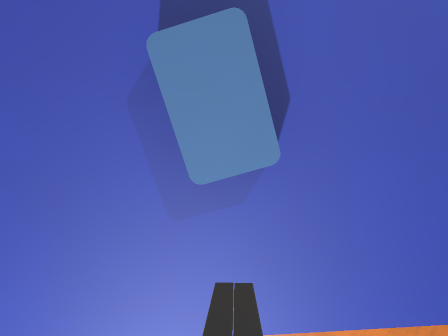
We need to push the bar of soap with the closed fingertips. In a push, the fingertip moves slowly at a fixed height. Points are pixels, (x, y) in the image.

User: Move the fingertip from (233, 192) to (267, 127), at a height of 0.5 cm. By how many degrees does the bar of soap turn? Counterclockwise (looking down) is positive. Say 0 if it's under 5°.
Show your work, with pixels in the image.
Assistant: In the image, it goes mostly up.
The center of mass is at (217, 102).
The push's line passes right of the center of mass.
Pushing up, right of the center of mass, turns it counterclockwise.
Answer: 27
